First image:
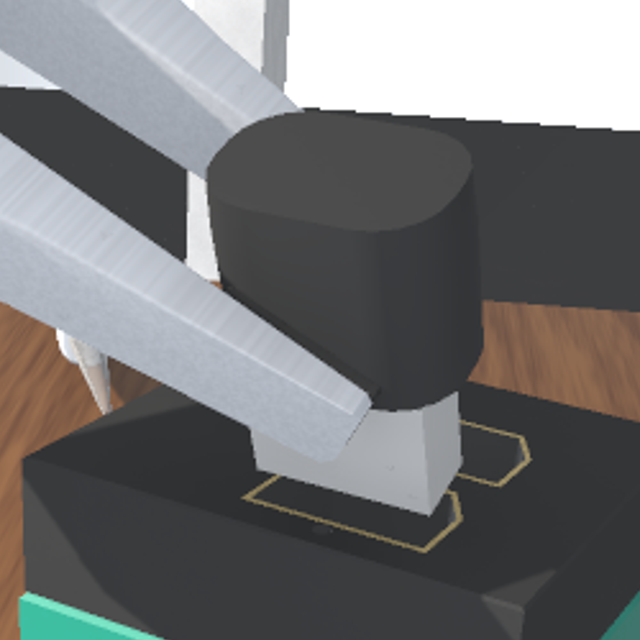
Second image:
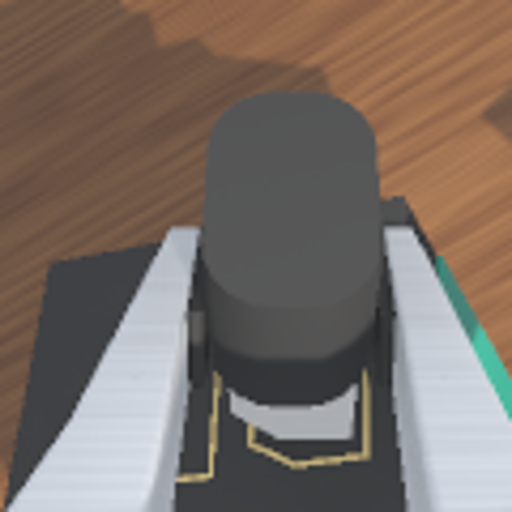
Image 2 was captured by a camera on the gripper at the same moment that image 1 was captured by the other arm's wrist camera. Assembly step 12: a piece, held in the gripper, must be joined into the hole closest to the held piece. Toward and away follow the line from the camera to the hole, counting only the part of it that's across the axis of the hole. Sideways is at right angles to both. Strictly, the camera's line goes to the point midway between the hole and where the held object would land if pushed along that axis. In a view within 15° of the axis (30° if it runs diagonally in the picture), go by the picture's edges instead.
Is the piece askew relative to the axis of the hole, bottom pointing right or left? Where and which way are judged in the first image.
Right
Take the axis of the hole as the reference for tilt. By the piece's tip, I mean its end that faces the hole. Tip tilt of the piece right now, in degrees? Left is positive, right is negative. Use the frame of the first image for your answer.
-9°
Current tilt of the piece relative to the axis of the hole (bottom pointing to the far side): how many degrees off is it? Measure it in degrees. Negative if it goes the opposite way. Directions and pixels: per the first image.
20
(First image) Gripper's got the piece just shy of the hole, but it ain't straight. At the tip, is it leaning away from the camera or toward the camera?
Away
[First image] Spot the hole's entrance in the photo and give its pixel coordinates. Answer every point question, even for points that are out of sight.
(364, 499)
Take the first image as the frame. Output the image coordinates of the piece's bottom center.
(369, 451)
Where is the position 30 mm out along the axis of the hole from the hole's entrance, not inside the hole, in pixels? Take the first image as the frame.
(385, 252)
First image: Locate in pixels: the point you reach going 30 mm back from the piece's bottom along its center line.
(344, 238)
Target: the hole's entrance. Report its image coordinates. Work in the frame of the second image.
(308, 377)
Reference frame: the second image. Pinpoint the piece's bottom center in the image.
(291, 356)
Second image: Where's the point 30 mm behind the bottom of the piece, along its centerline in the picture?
(292, 234)
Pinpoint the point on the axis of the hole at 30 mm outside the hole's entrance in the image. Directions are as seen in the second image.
(214, 272)
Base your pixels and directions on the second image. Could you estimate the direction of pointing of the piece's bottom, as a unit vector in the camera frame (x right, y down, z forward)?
[-0.04, 0.63, 0.77]
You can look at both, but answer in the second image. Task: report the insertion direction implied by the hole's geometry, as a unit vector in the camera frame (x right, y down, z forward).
[0.33, 0.59, 0.73]
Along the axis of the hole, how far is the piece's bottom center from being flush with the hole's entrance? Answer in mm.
6.3 mm
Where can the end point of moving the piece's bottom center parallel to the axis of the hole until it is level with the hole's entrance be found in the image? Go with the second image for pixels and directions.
(308, 375)
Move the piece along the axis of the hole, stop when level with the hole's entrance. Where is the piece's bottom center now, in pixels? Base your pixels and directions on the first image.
(365, 500)
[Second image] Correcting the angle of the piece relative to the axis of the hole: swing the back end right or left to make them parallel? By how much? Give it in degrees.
Left, 17°
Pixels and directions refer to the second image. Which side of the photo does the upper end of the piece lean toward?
The right.
